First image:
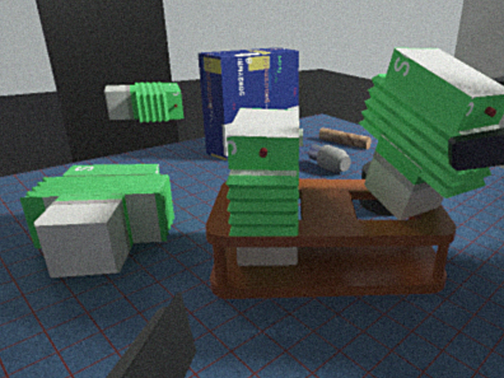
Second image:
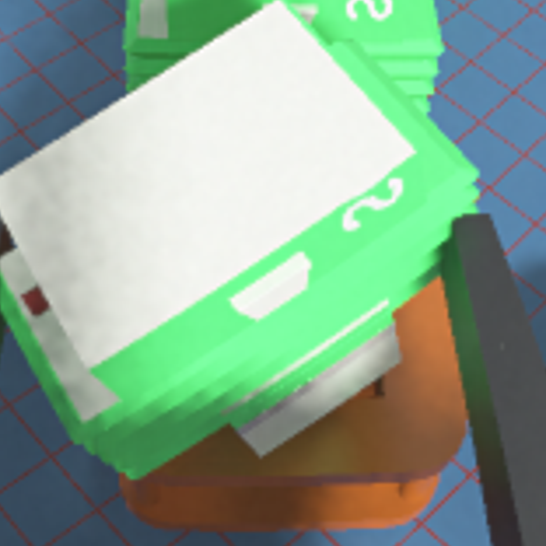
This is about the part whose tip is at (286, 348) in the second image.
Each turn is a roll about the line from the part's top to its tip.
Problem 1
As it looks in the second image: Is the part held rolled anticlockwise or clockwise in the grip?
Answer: Anticlockwise

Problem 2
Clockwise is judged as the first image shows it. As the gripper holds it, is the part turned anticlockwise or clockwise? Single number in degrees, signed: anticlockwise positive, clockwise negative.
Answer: 32

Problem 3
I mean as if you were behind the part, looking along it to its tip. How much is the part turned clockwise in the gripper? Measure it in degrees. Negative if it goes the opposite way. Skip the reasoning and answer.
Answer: -32

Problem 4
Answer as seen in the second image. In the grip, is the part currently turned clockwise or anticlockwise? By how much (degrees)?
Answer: 32° anticlockwise
